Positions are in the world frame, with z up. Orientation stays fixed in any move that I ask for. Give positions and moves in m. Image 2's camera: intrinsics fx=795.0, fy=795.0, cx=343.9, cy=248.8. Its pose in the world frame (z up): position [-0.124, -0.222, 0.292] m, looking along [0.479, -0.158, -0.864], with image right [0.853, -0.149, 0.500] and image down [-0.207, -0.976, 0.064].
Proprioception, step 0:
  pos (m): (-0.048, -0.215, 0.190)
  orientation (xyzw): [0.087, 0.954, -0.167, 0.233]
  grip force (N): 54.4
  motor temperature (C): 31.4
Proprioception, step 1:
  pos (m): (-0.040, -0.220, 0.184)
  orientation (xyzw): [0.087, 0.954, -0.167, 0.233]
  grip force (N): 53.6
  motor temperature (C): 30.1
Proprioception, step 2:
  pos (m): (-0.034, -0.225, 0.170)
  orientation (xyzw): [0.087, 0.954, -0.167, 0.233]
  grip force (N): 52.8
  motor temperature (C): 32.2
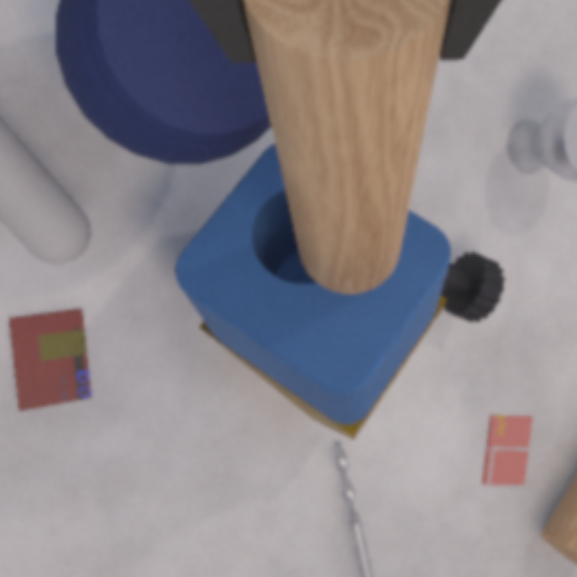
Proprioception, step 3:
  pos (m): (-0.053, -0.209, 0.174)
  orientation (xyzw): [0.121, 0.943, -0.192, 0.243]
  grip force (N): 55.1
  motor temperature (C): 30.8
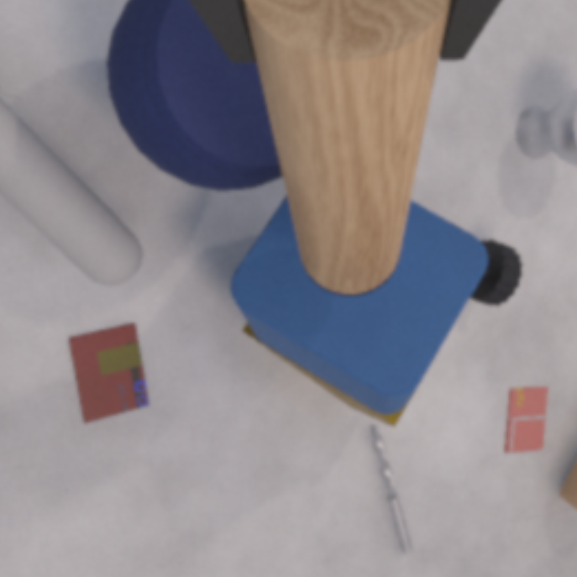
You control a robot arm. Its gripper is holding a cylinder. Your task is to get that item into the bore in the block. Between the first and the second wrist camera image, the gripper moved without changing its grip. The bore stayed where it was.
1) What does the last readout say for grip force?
55.1 N
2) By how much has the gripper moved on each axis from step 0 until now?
(-0.005, 0.006, -0.016)
